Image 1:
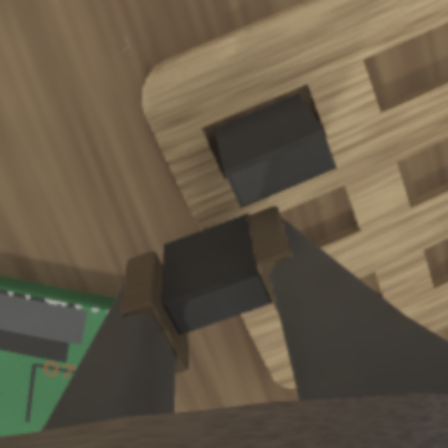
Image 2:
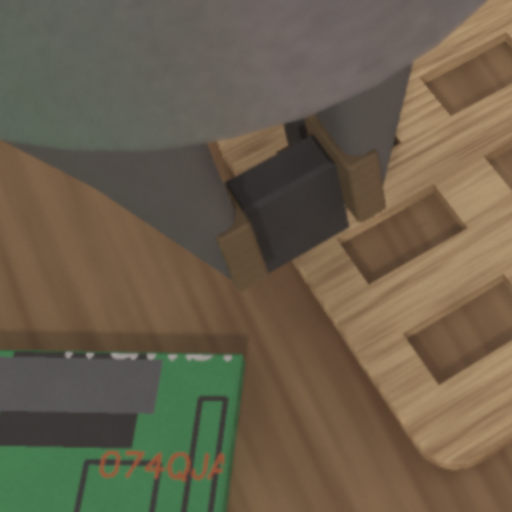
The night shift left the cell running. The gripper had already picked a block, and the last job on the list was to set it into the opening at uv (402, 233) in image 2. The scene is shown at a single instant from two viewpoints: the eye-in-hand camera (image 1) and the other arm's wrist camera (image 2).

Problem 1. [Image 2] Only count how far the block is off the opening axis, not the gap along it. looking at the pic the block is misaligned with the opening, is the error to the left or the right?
to the left

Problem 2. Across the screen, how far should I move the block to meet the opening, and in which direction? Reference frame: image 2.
19.0 mm to the right

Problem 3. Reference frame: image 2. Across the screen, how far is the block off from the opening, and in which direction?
19.0 mm to the left

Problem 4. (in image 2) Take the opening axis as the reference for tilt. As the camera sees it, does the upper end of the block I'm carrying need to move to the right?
Yes

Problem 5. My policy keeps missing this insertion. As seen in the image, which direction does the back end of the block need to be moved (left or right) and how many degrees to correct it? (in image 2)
Right, 2 degrees
